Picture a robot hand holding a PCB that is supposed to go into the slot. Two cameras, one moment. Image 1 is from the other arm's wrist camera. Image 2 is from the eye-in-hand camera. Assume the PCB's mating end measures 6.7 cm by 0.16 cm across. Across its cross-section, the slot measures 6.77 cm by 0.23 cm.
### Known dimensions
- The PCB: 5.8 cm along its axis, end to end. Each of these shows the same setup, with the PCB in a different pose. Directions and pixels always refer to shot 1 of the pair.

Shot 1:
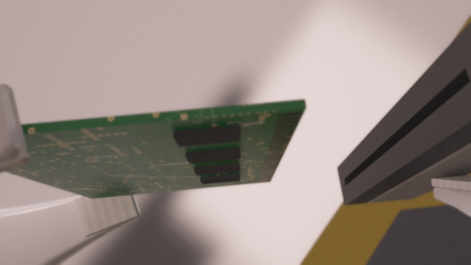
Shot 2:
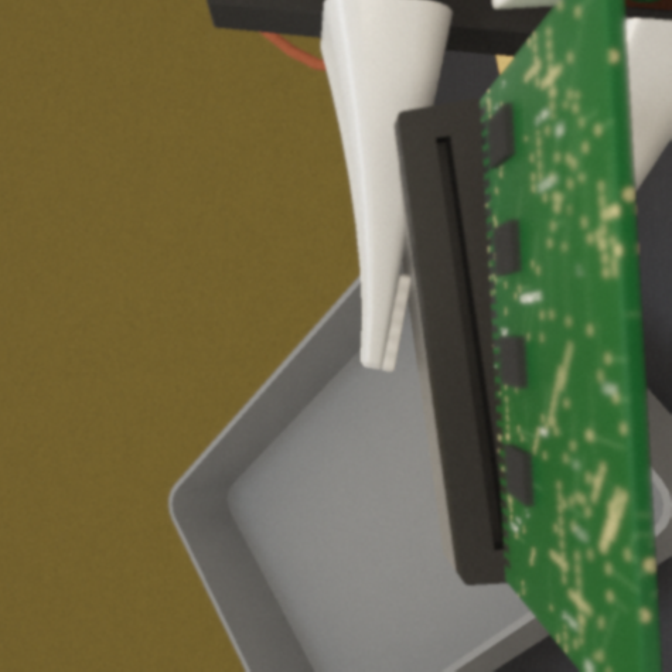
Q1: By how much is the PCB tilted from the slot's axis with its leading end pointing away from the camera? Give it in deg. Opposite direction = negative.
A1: -1

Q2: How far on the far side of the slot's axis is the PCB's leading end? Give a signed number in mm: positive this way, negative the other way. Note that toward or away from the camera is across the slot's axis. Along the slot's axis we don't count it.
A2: +0.1

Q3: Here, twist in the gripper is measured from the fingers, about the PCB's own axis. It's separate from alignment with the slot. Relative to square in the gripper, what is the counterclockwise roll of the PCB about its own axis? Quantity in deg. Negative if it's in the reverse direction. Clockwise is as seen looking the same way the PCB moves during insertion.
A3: -2

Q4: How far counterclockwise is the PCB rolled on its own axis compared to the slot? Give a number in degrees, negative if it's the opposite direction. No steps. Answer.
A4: -5

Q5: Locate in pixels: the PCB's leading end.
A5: [281, 155]

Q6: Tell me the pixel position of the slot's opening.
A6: [384, 147]

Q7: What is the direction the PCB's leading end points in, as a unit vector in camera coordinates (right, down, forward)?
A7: [1.00, -0.09, 0.01]

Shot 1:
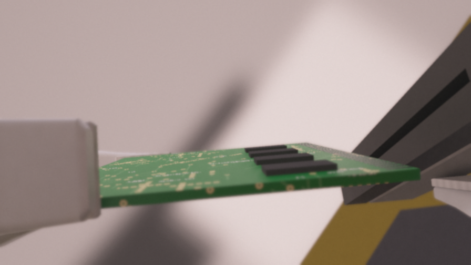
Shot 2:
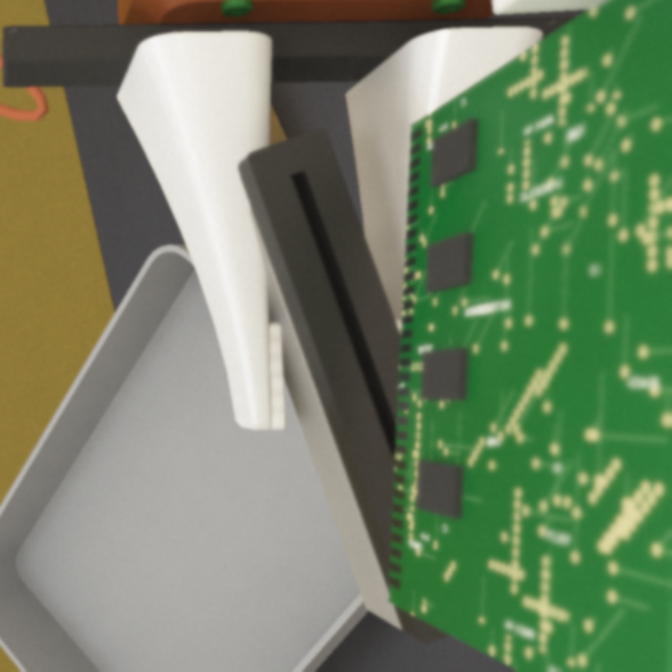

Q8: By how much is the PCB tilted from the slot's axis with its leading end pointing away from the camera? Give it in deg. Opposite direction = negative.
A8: 0

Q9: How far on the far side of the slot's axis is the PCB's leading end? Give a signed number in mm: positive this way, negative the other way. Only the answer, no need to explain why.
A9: -3.1

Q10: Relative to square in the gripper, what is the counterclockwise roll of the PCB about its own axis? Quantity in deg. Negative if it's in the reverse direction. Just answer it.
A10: -8

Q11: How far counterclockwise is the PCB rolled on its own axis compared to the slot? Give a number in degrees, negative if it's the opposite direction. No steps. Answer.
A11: -23

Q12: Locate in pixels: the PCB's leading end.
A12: [341, 153]

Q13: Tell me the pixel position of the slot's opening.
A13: [384, 147]

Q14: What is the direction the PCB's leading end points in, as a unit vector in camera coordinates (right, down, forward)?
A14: [1.00, -0.08, 0.04]

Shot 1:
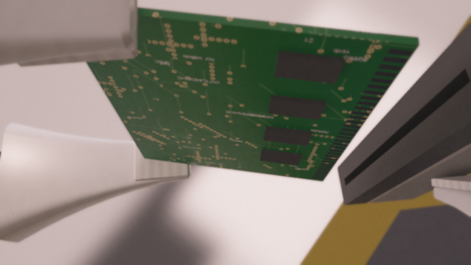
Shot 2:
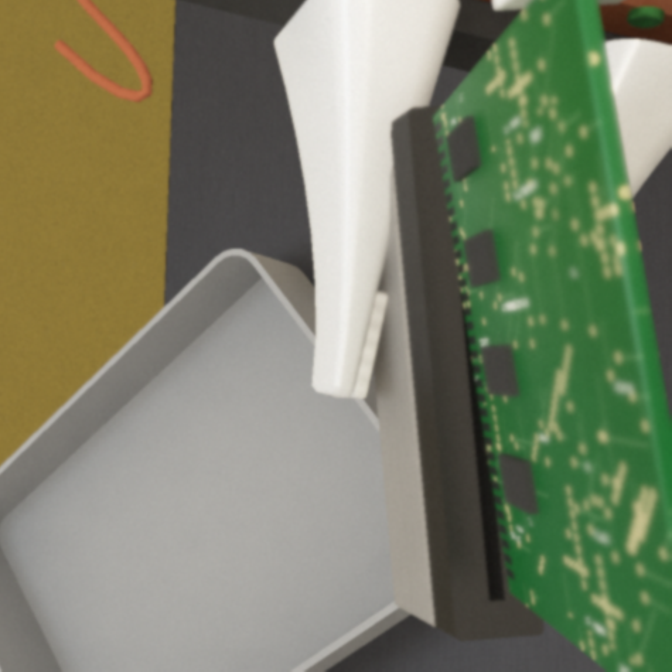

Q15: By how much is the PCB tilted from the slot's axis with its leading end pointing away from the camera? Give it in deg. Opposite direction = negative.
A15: -5

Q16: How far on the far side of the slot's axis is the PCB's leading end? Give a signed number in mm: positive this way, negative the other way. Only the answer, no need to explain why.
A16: -1.4

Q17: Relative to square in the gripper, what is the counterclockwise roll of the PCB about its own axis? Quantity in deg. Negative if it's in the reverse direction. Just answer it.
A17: +4

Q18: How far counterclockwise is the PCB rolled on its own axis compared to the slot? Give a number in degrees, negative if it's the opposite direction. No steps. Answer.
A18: +4

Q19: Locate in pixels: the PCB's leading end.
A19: [354, 134]

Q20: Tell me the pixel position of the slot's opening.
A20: [384, 147]

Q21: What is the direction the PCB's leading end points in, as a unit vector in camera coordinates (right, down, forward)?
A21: [0.99, 0.12, -0.06]

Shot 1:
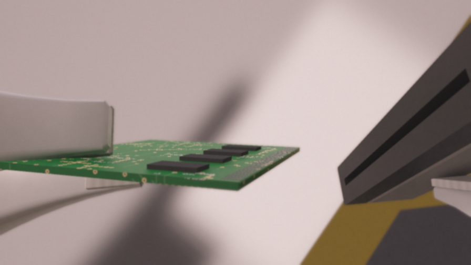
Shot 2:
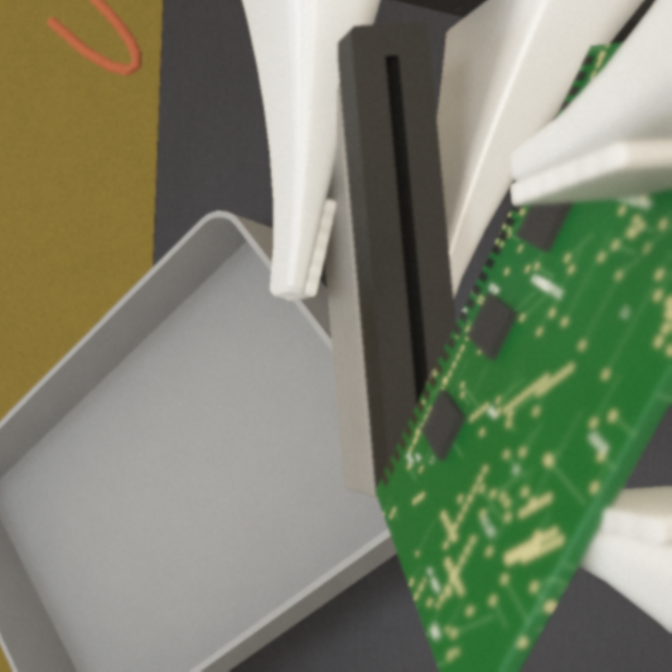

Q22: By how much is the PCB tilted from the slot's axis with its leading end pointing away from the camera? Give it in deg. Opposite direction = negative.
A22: -20

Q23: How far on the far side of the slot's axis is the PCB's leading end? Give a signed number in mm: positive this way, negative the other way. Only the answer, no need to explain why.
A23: +6.6

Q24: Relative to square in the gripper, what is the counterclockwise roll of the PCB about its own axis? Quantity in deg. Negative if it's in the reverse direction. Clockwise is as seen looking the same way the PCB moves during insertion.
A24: -26

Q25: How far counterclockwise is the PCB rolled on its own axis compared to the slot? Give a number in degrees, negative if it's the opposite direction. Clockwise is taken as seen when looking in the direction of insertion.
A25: -24

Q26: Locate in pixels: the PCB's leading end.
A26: [279, 161]

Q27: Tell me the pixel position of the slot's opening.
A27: [384, 147]

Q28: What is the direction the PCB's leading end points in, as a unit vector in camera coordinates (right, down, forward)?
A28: [0.95, 0.04, -0.32]

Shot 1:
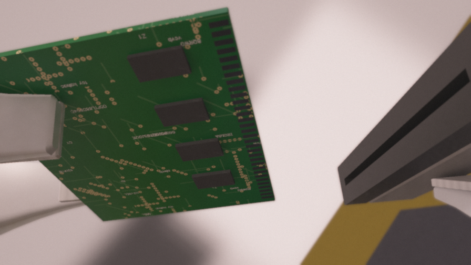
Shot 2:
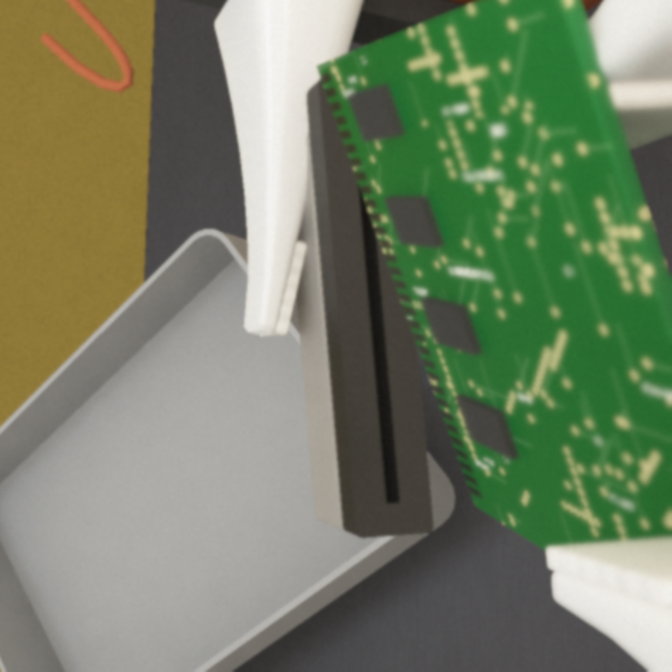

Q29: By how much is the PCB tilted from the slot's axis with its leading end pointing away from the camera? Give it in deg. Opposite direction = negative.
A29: -10

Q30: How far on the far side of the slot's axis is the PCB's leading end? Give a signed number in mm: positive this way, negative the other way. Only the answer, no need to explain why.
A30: +2.7

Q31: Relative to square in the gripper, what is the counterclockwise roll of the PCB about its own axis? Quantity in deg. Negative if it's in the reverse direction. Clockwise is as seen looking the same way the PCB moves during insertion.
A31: +19

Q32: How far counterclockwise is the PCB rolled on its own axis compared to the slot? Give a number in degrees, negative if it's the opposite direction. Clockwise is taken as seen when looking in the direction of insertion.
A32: +19

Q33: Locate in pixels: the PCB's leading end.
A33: [258, 130]

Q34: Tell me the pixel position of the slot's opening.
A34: [384, 147]

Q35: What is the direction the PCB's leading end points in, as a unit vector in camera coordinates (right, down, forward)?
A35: [0.98, -0.15, -0.15]

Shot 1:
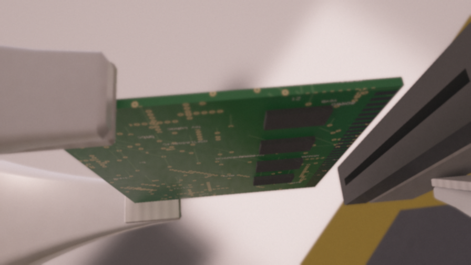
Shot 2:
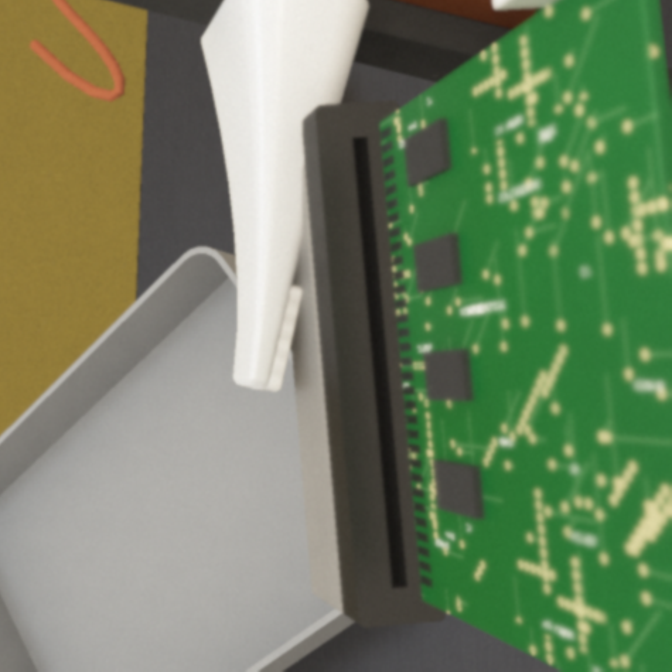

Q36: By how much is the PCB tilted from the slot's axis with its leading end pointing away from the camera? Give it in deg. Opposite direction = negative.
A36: 0

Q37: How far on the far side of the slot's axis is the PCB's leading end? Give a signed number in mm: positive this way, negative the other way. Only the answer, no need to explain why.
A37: 0.0

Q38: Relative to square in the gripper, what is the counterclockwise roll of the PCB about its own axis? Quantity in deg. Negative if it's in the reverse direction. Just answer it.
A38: 0

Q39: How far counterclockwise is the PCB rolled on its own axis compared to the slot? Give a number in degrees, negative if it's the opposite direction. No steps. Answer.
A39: 0

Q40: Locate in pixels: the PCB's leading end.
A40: [343, 151]

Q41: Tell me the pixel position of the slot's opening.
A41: [384, 147]

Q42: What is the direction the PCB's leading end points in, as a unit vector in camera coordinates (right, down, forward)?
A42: [1.00, -0.08, 0.03]
